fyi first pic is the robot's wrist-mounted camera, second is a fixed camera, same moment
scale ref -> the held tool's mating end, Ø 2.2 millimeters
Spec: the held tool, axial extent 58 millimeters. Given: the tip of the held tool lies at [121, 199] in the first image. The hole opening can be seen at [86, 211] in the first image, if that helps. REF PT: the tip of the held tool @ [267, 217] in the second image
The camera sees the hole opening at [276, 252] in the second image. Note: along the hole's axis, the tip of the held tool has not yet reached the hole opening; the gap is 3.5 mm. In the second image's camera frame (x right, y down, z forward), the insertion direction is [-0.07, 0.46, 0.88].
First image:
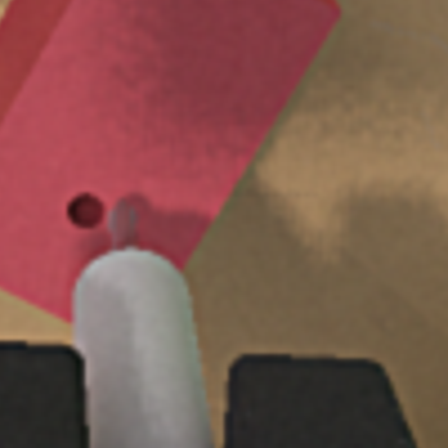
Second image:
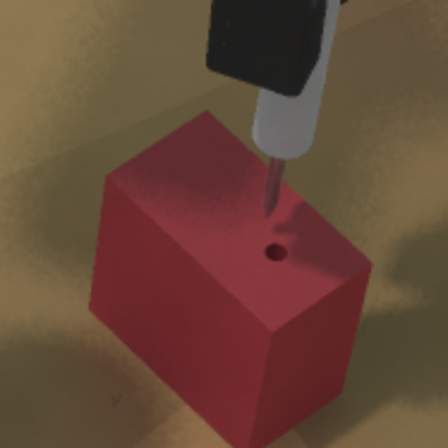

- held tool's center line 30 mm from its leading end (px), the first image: [138, 379]
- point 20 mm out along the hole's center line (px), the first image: [92, 321]
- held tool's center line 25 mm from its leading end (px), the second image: [288, 106]
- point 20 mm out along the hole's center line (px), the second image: [293, 165]
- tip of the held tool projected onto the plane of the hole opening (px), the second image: [264, 232]
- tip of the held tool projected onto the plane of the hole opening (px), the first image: [119, 182]
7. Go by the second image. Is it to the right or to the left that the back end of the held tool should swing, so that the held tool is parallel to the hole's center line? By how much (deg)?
0 deg
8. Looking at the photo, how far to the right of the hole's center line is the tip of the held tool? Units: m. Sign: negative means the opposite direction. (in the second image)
-0.002
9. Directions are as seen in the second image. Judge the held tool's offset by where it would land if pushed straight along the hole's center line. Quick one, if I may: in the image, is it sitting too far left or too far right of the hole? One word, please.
left
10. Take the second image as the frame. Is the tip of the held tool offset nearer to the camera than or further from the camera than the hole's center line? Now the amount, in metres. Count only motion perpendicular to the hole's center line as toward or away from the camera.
further, 0.003 m
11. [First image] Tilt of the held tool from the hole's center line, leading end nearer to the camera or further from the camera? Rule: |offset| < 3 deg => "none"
none
